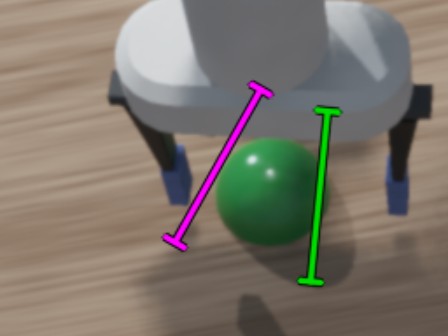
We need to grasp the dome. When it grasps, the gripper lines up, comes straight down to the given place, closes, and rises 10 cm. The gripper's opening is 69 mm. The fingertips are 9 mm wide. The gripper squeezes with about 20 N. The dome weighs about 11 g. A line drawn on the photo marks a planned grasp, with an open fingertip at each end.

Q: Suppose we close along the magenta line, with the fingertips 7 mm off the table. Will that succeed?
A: No.
